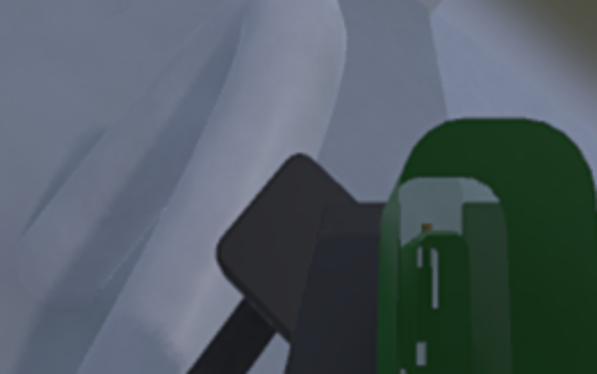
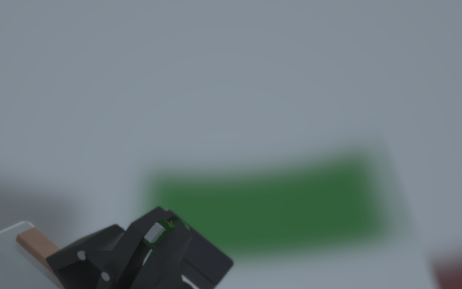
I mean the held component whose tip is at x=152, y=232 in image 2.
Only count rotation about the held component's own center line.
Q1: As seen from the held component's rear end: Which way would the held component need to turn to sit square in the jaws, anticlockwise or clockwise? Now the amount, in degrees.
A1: 0.0°
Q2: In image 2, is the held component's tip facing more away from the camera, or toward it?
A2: toward
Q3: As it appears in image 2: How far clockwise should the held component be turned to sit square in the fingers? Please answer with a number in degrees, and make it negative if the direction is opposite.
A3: 0.0
